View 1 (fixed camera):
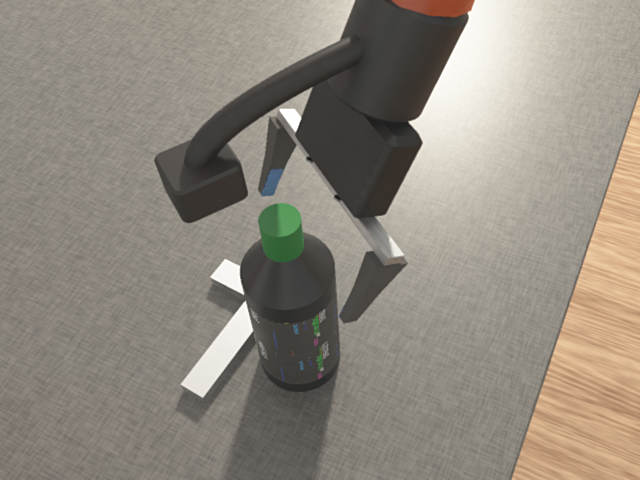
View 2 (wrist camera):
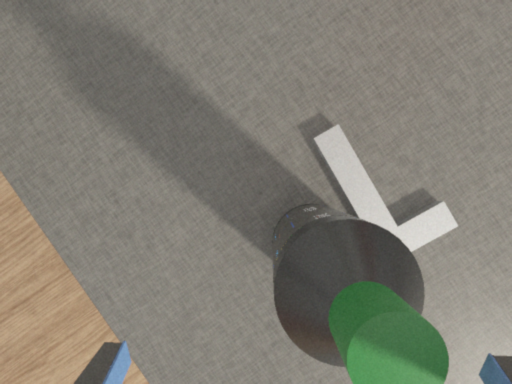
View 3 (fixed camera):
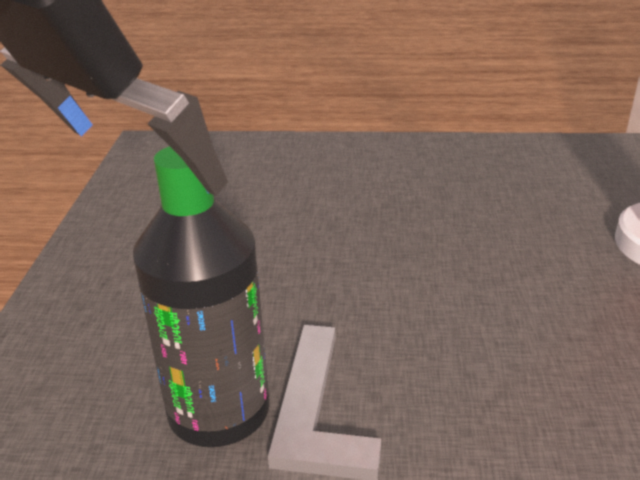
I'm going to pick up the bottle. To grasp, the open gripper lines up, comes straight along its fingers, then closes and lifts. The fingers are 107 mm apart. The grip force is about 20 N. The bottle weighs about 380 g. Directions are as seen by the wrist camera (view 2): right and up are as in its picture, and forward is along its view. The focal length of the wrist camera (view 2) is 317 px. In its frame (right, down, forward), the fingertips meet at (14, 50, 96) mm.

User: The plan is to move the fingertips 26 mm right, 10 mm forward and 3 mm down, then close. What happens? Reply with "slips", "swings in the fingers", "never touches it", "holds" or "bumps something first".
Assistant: holds
